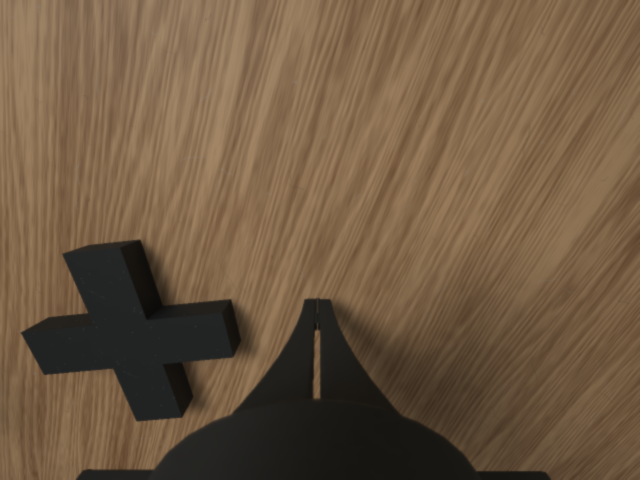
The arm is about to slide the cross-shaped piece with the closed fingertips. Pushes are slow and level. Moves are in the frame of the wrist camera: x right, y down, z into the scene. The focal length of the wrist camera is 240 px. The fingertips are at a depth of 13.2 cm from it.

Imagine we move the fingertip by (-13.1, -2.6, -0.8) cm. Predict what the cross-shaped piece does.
It slides, and turns counterclockwise by about 30° (seen from above).
